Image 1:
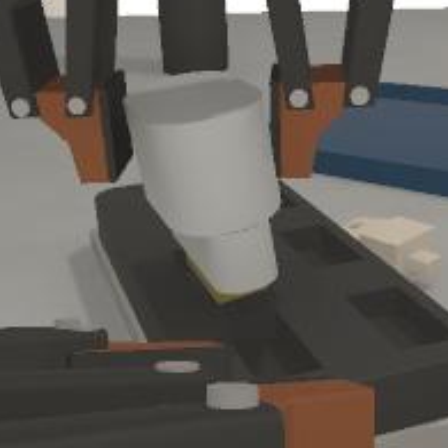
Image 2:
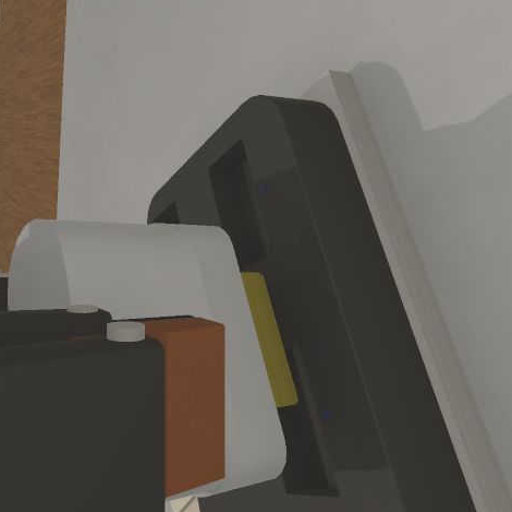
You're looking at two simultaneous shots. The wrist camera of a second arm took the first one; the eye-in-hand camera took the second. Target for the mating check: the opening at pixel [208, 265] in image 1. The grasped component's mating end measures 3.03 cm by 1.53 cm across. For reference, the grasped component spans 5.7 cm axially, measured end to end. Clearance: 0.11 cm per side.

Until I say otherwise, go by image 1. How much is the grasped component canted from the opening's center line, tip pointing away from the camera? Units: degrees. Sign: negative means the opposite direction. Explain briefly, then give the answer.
If it were straight, the grasped component would be seen about 64° from end-on
It's seen about 63° from end-on
Its rear end leans 64 - 63 = 1° closer to the camera, so its tip points farther from the camera
=> 1
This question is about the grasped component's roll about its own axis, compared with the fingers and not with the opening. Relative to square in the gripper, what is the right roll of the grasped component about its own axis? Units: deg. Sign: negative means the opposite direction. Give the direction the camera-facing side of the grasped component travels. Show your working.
Across its tip, its midline runs from (203, 284) to (248, 269)
Square in the fingers, that would run from (202, 279) to (250, 273)
So it's rolled about 24° right
=> 24
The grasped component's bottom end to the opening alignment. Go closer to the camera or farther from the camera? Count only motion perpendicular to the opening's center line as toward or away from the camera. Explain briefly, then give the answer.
Image 1: tip at (226, 276), opening at (208, 265)
Image 2: tip at (258, 342), opening at (291, 417)
Let g be the gap along the axis, d the offset away from image 1's camera, and s the offset to the right in image 1
s ≈ 5.3 mm
In image 1 it looks -3.9 mm out along the axis: 0.91 g + 0.42 d = -3.9
In image 2 it looks -17.9 mm across the axis (down is positive): 0.96 d - 0.3 s = -17.9
Solving: g = 3.6 mm, d = -17.0 mm
=> Farther
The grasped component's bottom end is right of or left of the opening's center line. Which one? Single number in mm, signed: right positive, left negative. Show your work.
Tip at (226, 276), opening at (208, 265)
Gap along the axis ≈ 3.7 mm
Pushed straight in, it lands at (227, 287)
Its miss has a component of 17.1 px right
Scale that way ≈ 3.2 px/mm
Offset = 17.1 / 3.2 = 5.3 mm
=> 5.3
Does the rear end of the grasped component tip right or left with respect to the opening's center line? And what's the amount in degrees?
8° left
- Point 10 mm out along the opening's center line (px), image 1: (206, 236)
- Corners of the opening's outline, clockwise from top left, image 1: (169, 251), (219, 242), (251, 280), (196, 291)
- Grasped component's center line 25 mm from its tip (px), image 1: (210, 201)
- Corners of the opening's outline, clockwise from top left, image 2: (252, 353), (297, 339), (340, 497), (286, 494)
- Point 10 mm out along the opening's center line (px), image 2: (256, 423)
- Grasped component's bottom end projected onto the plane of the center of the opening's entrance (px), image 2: (270, 341)
